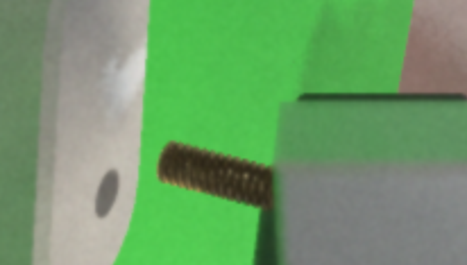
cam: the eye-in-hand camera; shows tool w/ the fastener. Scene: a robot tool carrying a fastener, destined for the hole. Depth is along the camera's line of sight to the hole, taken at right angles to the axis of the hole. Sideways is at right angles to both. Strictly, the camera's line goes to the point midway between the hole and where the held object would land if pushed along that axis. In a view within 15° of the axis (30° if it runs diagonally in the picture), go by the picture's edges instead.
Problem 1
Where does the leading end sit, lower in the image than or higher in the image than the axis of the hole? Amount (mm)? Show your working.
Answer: Leading end at (165, 160), hole at (107, 193)
Gap along the axis ≈ 5.7 mm
Pushed straight in, it lands at (121, 150)
Its miss has a component of 44.4 px toward the top of the picture
Scale that way ≈ 9.18 px/mm
Offset = 44.4 / 9.18 = 4.8 mm
Final answer: 4.8 mm higher

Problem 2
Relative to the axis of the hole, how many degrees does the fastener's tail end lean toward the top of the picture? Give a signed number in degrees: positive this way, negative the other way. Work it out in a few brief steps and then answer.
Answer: Leading end at (165, 160)
10 mm back along its center line: (244, 181)
If it were straight, that would be at (246, 178)
The difference has a component of 3.4 px toward the bottom of the picture
At about 9.34 px/mm, that's 3.4 / 9.34 = 0.4 mm
Its tail end leans asin(0.4 / 10) = 2° that way, so its leading end points toward the top of the picture
Final answer: -2

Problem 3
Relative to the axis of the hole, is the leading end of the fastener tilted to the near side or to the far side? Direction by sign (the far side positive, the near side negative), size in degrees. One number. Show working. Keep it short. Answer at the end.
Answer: If it were straight, the fastener would be seen about 68° from end-on
It's seen about 66° from end-on
Its tail end leans 68 - 66 = 2° to the near side, so its leading end points to the far side
Final answer: 2

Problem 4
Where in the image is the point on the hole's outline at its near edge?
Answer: (97, 191)

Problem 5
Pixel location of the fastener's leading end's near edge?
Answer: (157, 158)

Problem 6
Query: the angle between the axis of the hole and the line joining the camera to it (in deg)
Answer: 66

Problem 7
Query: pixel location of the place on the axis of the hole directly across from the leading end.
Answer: (152, 203)
